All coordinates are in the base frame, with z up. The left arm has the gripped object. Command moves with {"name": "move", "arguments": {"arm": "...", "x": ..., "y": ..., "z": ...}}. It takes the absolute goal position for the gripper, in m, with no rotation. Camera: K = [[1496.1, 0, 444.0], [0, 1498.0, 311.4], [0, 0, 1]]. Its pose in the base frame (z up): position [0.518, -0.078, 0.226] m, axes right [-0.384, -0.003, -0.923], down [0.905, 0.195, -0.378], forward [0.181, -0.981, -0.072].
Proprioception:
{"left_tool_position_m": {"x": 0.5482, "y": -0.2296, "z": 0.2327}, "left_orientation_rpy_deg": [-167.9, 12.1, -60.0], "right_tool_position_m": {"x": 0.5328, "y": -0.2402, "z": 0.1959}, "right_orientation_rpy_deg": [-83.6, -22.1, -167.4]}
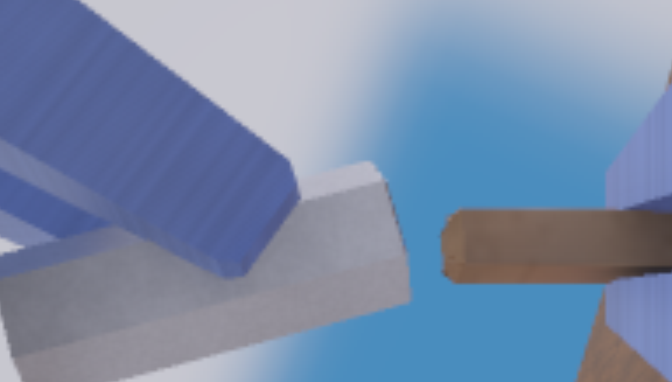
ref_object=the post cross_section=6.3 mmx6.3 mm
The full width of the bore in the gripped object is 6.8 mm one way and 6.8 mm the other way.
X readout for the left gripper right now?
0.5482 m
